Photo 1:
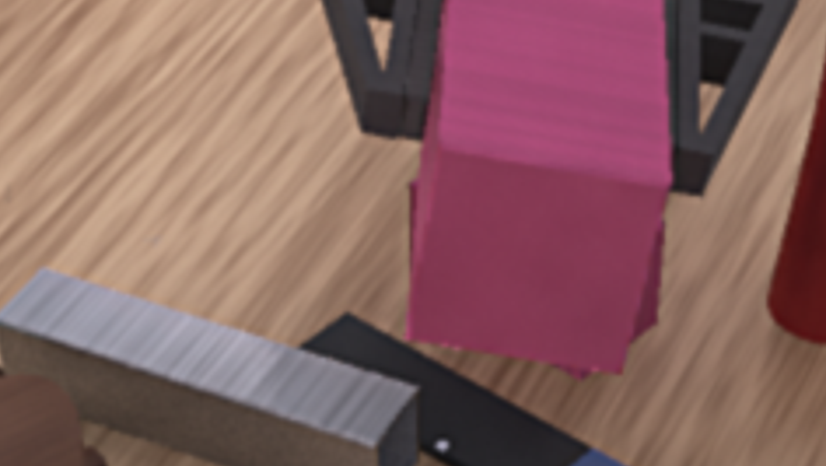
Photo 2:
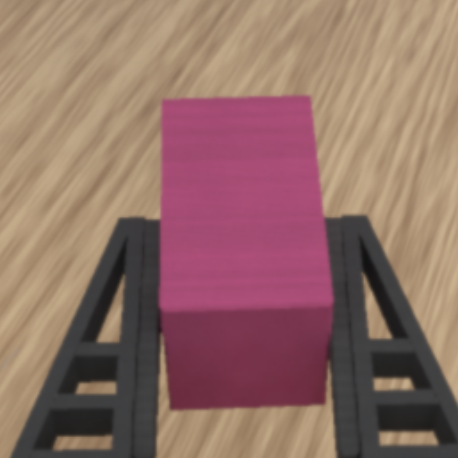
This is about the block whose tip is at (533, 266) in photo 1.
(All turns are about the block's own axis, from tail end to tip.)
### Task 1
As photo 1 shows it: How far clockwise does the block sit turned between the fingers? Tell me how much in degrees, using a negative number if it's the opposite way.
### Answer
0

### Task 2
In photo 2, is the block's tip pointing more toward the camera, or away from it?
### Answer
Away
